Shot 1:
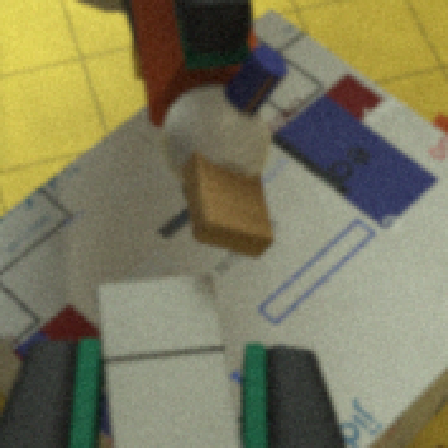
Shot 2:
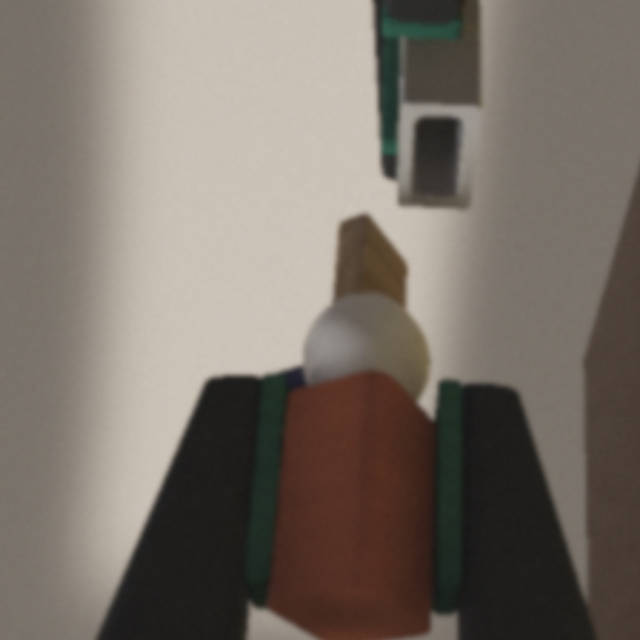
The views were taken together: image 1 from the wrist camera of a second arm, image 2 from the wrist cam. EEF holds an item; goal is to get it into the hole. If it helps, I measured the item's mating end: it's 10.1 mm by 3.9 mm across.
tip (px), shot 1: (234, 240)
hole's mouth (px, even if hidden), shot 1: (154, 299)
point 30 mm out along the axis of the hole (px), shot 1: (129, 124)
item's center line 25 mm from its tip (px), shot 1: (205, 90)
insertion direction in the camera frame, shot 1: [0.14, 0.89, -0.44]
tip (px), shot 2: (374, 243)
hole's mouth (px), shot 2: (437, 159)
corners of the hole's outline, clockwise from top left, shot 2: (415, 116), (465, 118), (456, 199), (411, 197)
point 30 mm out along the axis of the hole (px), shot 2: (434, 404)
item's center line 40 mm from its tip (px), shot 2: (353, 572)
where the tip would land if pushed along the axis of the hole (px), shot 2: (375, 225)
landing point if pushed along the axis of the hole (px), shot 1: (238, 258)

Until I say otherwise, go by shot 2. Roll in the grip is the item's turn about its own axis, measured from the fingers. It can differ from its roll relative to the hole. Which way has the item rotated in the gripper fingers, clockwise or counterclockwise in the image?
Counterclockwise

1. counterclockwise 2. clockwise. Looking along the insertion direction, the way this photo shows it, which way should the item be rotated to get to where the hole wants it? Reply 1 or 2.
2

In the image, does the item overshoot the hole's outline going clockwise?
No.

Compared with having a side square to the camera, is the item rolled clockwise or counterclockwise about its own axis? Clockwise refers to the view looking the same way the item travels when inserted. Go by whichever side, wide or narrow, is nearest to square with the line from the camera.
counterclockwise

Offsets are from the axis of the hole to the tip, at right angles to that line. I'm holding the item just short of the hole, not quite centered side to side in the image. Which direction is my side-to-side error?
Leftward.

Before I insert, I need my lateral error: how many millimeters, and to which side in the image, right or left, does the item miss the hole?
6.5 mm, left

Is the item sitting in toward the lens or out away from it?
out

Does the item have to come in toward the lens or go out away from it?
in

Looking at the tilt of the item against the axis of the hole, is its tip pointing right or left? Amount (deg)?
right, 1°
